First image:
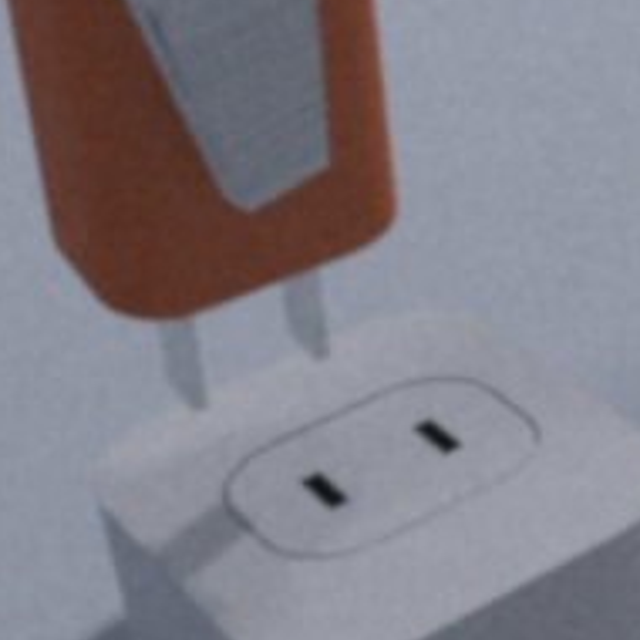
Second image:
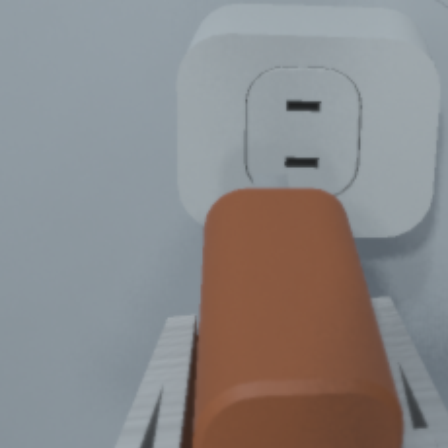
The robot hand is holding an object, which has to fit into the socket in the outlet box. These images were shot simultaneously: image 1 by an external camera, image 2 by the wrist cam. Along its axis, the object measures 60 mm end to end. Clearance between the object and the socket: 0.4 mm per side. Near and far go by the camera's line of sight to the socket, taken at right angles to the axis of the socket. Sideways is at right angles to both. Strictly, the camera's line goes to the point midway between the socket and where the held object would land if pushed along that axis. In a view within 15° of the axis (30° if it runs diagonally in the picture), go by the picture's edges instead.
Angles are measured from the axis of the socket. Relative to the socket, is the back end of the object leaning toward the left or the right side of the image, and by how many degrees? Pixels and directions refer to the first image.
Toward the right side, 3 degrees
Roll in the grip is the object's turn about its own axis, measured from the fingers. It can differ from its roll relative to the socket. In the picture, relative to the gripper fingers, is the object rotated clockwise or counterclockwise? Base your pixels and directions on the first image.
It's rotated clockwise.
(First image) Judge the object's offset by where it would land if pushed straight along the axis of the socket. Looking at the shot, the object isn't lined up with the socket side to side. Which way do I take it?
Right
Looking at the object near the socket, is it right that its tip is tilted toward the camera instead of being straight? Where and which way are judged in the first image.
No
